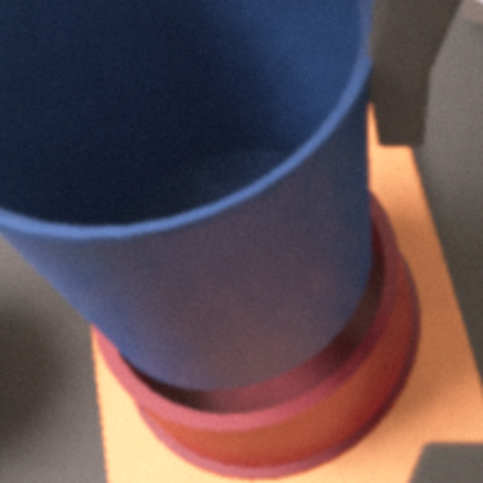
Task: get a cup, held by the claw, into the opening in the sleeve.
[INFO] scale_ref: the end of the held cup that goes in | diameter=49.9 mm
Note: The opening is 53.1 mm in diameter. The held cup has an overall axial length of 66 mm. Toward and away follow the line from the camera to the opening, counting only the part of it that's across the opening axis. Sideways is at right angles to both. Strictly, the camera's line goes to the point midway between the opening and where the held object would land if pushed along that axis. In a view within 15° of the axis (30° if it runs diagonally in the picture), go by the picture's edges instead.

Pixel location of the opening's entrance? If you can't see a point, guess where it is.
(247, 276)
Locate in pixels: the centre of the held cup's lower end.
(235, 260)
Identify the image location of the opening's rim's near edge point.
(308, 391)
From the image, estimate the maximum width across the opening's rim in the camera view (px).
288
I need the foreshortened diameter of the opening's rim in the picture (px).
246
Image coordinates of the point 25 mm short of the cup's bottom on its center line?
(206, 188)
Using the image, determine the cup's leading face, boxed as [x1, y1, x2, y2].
[97, 149, 370, 389]
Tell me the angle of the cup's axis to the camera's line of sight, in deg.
31
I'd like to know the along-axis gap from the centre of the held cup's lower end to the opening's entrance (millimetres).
10
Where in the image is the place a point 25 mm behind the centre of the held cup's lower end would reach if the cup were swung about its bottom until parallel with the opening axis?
(203, 200)
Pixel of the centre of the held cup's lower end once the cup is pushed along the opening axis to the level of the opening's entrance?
(246, 280)
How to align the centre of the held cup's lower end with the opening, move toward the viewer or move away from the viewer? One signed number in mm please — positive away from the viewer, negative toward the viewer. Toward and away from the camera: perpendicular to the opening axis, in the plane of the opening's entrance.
1
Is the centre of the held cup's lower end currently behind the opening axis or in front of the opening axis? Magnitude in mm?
1 mm in front
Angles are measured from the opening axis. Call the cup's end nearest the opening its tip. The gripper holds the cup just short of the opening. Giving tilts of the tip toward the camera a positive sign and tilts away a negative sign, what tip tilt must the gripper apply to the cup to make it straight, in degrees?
-4°
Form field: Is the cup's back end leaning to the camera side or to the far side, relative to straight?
The back end leans 4° to the far side.
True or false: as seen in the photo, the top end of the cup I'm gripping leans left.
False
